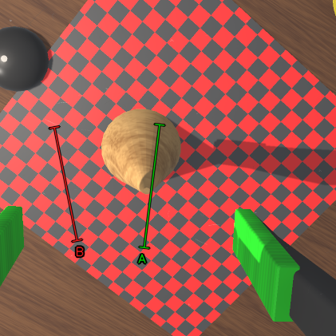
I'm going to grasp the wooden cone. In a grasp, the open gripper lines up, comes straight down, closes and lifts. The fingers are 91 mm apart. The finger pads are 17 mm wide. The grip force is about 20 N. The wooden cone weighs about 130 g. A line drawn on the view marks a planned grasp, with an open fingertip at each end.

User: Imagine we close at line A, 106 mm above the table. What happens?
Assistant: It's held firmly, and lifts cleanly.
